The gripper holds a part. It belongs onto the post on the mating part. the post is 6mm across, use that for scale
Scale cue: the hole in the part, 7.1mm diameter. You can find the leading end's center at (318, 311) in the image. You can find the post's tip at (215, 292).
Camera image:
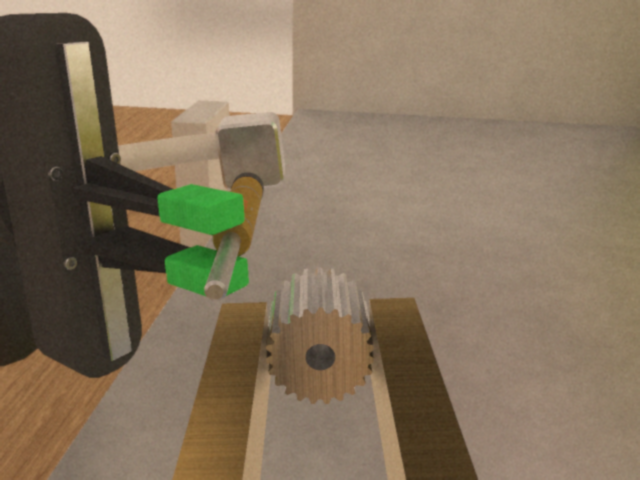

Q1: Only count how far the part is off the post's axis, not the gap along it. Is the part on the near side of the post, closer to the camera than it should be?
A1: No
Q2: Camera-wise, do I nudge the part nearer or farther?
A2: nearer
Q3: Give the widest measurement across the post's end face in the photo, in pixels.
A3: 16
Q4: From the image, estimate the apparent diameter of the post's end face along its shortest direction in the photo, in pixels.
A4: 15
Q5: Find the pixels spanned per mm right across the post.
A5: 3.8
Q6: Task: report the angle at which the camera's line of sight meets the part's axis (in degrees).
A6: 26.3
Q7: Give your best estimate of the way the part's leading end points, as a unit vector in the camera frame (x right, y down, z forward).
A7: [0.00, -0.34, 0.94]
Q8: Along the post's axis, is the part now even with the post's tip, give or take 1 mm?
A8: Yes
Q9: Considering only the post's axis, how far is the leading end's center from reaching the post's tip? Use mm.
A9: 0.2 mm
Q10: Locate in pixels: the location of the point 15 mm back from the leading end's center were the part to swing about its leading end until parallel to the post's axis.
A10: (319, 338)
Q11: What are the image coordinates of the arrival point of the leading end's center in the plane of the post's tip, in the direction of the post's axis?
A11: (318, 311)
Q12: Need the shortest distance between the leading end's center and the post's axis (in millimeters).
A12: 28.0
